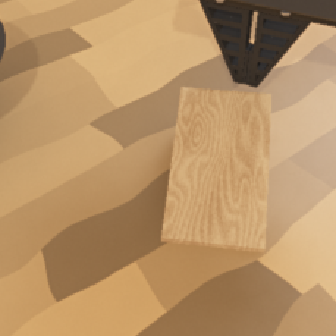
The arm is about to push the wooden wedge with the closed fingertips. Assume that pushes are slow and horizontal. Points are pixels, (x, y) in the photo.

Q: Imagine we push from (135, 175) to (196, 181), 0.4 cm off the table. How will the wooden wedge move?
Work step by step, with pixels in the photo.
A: In the photo, it goes mostly right.
The center of mass is at (220, 154). Projected to the push's height, it's at (219, 163).
The push's line passes below the center of mass.
Pushing right, below the center of mass, turns it counterclockwise.
Answer: It slides, and turns counterclockwise by about 25° (seen from above).
